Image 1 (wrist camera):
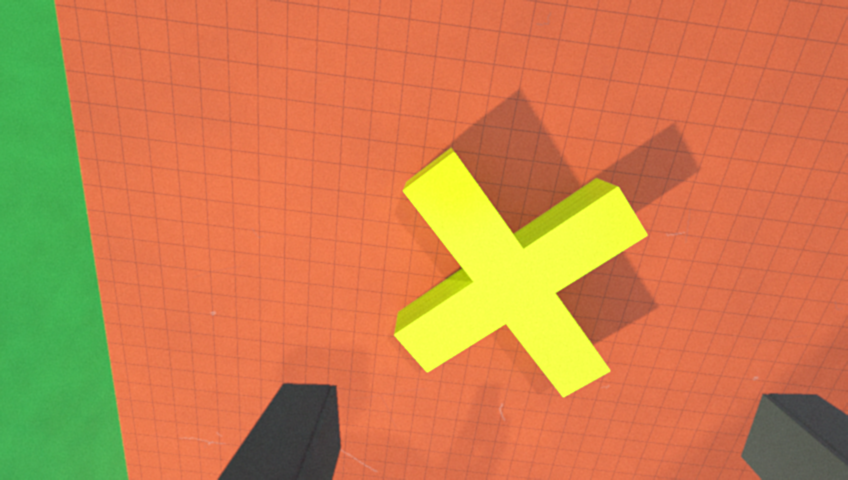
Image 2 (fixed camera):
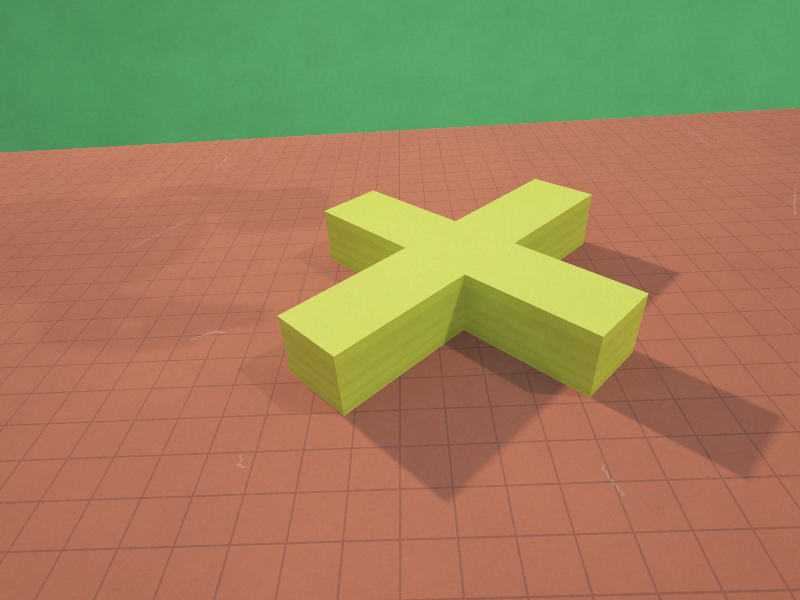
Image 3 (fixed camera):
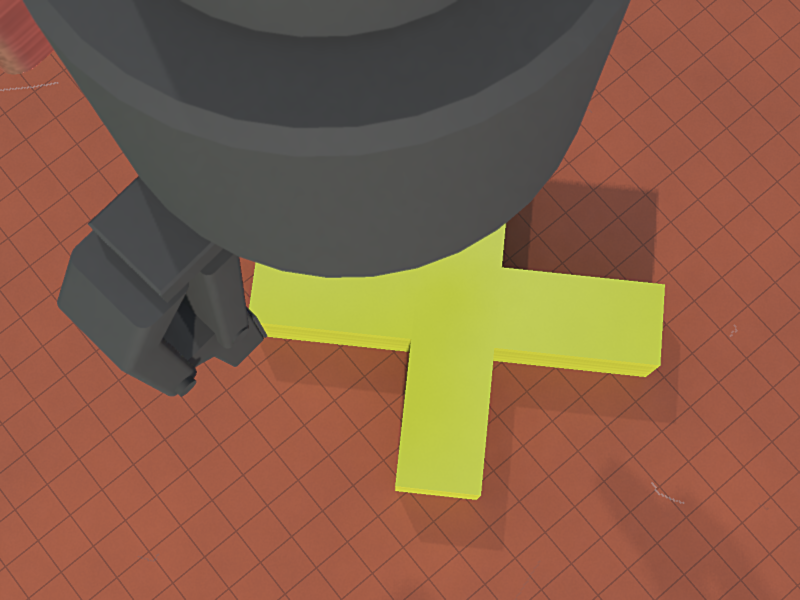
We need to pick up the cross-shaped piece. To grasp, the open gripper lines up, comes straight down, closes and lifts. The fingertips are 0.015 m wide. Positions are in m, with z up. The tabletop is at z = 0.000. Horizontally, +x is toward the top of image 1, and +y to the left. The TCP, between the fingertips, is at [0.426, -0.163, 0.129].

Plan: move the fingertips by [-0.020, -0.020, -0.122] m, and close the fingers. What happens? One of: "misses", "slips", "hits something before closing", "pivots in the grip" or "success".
success
